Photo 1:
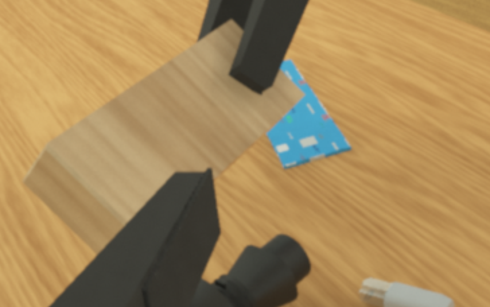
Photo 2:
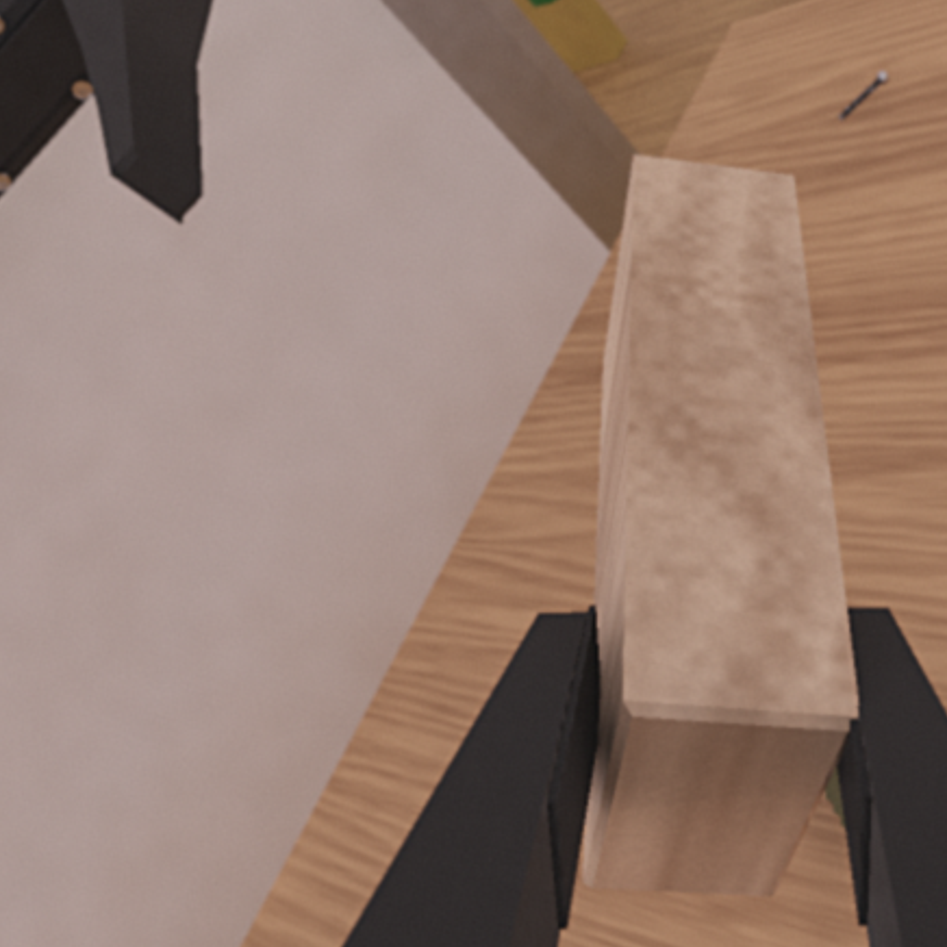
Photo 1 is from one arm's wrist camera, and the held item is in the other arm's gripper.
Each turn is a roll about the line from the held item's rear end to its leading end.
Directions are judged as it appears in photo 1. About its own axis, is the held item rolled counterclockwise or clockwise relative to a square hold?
Counterclockwise
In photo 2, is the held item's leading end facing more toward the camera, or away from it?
Away
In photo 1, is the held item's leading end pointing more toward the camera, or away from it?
Toward
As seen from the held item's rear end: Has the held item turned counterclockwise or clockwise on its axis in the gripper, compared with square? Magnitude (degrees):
Clockwise, 11°
